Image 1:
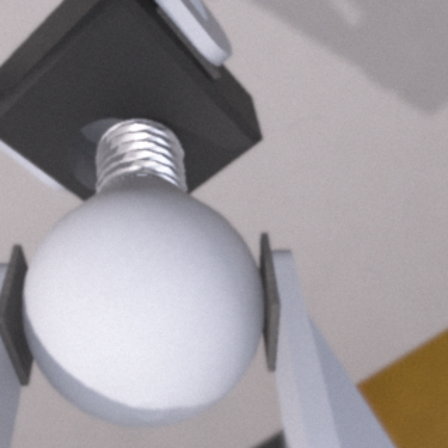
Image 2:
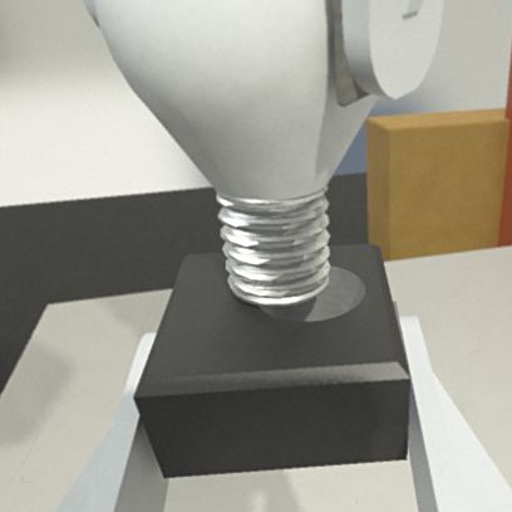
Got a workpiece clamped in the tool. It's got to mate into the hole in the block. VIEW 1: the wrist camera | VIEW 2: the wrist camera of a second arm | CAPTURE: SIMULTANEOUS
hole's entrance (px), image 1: (115, 159)
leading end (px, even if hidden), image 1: (140, 152)
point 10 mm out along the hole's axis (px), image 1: (115, 191)
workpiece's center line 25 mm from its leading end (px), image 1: (144, 244)
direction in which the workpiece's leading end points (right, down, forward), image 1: [-0.11, -0.79, 0.60]
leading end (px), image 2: (280, 284)
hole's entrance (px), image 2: (310, 291)
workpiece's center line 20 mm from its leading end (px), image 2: (269, 159)
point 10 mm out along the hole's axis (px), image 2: (304, 234)
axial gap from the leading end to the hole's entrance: 1 mm
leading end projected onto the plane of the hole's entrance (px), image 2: (280, 287)
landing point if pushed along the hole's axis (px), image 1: (140, 151)
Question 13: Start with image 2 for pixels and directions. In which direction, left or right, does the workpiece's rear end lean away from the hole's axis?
right
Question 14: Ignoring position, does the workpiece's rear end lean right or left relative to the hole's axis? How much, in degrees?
2° right
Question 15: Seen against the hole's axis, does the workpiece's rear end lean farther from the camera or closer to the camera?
farther
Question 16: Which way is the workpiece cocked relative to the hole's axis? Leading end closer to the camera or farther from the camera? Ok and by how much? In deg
2° closer
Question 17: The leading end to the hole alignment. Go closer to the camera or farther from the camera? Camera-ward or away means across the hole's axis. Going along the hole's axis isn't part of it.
closer
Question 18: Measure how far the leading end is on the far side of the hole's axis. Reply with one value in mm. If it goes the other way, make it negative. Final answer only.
2
